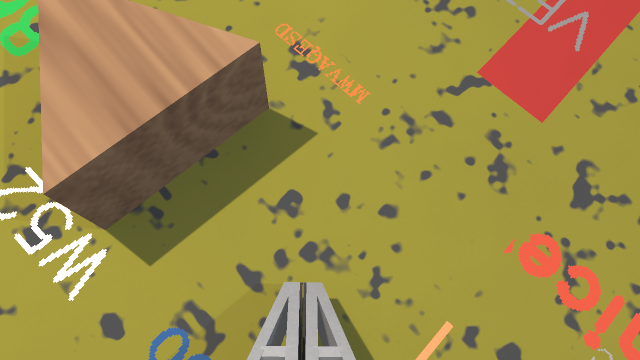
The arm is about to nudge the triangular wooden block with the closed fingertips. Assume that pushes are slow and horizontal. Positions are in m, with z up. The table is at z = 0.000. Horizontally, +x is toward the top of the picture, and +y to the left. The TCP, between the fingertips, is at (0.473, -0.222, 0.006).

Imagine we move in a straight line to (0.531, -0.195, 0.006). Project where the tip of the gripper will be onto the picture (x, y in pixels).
(216, 102)

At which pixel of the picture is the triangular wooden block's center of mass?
(138, 97)

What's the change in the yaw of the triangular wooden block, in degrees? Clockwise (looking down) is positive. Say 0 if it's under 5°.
-24

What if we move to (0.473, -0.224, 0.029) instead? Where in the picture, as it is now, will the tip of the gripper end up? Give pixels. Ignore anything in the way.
(312, 285)

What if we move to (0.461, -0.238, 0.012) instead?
(362, 341)
